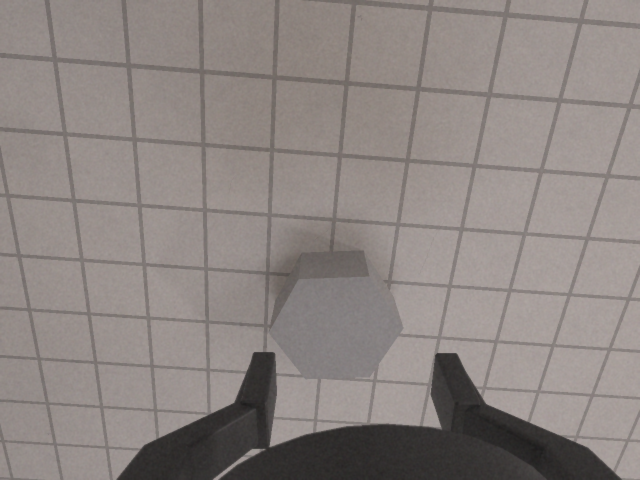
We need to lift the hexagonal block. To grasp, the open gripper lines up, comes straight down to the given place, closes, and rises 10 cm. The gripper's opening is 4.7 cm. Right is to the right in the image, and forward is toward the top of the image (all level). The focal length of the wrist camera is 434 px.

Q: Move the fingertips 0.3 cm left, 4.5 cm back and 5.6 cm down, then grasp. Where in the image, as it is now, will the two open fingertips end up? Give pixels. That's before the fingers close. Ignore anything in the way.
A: (284, 375) and (387, 376)

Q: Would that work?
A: No
